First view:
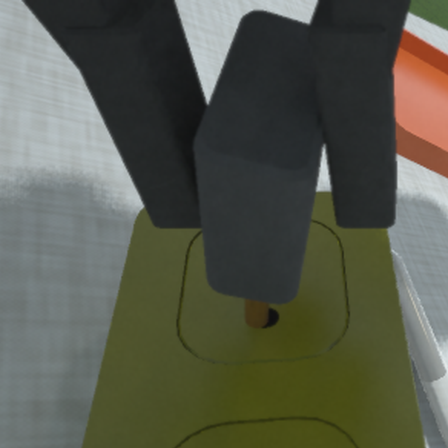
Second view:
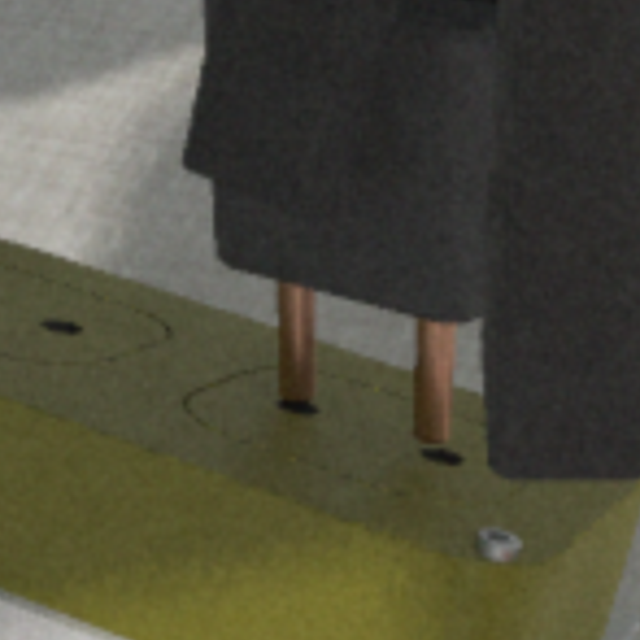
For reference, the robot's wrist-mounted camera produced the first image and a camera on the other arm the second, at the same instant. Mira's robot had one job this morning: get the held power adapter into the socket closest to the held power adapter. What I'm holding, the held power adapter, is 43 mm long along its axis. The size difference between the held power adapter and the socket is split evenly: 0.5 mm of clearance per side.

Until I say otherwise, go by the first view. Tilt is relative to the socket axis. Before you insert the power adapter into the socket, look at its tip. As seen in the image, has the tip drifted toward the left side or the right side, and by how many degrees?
The left side, 8 degrees
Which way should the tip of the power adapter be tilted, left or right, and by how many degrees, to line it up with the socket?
Right, 8 degrees
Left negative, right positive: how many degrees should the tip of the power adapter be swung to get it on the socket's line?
8°
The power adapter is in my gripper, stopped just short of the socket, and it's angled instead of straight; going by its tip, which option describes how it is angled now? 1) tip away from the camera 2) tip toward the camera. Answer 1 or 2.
1
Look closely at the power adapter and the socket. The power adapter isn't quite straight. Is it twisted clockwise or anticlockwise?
clockwise
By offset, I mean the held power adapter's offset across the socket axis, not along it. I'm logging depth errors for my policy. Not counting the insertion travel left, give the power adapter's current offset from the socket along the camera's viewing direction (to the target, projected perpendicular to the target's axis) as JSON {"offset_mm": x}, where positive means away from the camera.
{"offset_mm": -1.1}
